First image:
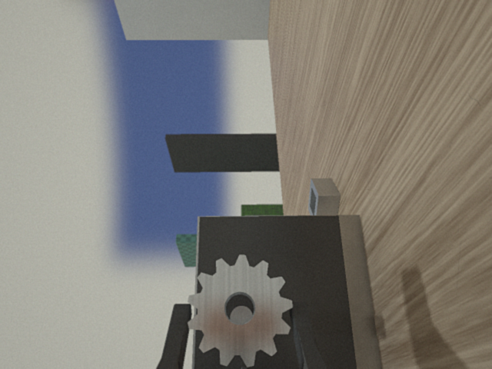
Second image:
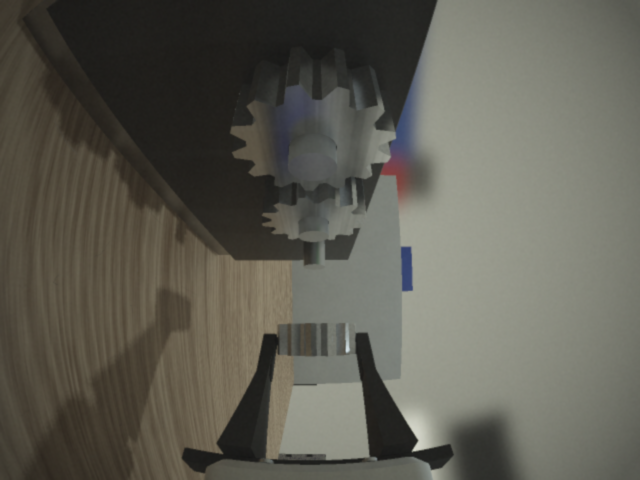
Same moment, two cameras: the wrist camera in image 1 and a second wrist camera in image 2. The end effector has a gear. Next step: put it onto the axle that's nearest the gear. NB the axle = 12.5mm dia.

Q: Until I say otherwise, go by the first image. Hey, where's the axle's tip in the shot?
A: [241, 317]
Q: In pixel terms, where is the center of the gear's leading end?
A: [239, 309]
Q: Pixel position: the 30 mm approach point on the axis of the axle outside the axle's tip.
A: [241, 317]
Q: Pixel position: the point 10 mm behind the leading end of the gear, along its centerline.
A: [239, 308]
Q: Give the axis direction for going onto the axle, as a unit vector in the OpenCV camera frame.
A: [-0.01, 0.37, 0.93]
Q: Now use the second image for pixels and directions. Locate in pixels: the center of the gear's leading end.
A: [316, 325]
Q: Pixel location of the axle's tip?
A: [314, 267]
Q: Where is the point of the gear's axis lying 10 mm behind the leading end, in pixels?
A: [316, 342]
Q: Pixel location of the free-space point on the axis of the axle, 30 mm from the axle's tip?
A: [314, 319]
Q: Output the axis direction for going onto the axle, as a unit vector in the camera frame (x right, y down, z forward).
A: [-0.01, -0.94, 0.35]
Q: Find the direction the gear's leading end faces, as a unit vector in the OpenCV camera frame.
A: [-0.01, -0.94, 0.35]
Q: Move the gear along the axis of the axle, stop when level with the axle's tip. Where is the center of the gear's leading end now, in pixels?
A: [315, 268]
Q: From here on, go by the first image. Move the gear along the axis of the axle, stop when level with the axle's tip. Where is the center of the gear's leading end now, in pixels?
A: [240, 310]
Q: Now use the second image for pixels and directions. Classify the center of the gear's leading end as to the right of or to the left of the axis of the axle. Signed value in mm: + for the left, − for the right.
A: -1
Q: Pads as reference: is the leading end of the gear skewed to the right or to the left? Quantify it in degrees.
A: 0°
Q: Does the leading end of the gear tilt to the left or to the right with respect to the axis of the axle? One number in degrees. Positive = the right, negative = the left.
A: 0
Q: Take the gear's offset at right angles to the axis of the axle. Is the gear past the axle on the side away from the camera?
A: Yes
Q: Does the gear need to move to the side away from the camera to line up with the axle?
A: No
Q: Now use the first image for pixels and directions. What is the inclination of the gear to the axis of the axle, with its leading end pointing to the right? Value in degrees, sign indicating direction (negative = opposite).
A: 0
